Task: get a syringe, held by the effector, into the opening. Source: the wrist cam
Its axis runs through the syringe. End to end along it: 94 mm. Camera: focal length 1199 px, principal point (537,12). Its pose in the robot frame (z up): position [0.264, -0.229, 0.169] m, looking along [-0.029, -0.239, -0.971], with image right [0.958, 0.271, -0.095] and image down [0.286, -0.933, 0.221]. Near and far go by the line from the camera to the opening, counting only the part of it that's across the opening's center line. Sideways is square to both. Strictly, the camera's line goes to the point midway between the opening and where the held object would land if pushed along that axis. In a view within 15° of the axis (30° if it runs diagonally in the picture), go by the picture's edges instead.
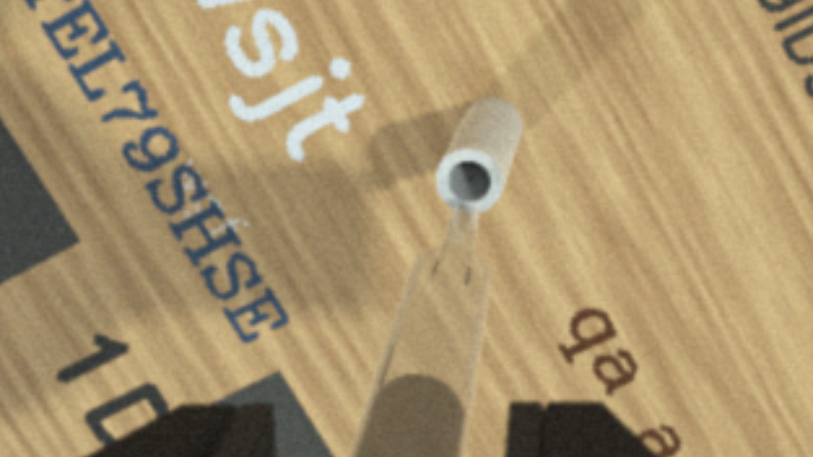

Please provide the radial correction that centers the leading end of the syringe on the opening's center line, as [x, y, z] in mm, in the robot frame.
[-0.9, 3.5, 0.0]

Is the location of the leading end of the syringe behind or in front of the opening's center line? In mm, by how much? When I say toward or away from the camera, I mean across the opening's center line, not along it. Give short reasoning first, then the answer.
Tip at (465,216), opening at (469,181)
Gap along the axis ≈ 3.0 mm
Pushed straight in, it lands at (468,207)
Its miss has a component of 24.5 px away from the viewer
Scale that way ≈ 7.13 px/mm
Offset = 24.5 / 7.13 = 3.4 mm
So: 3.4 mm behind

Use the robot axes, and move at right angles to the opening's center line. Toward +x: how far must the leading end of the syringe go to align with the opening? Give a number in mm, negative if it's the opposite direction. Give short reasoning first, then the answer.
Move to the right ≈ -1.2 mm, along [0.99, -0.10, 0.00]
Move away from the viewer ≈ -3.4 mm, along [-0.10, -0.99, 0.00]
x: -1.2 × 0.99 + -3.4 × -0.1 = -0.8 mm
So: -0.8

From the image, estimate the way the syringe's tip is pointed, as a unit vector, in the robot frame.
[-0.06, -0.10, -0.99]

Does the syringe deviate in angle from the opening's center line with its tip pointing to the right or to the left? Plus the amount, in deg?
3° left

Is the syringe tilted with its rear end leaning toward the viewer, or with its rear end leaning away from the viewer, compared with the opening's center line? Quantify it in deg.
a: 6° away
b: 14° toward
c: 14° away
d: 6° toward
d

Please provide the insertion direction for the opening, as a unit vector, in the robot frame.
[0.00, 0.00, -1.00]

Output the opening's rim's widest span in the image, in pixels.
44

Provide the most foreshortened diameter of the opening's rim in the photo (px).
41

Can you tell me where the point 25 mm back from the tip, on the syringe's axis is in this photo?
(447,288)

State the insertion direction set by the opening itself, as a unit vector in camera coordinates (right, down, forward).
[0.09, -0.22, 0.97]

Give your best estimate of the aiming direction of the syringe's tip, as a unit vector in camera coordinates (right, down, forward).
[0.01, -0.14, 0.99]

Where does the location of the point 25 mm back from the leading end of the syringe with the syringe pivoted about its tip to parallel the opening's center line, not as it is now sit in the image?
(429,305)
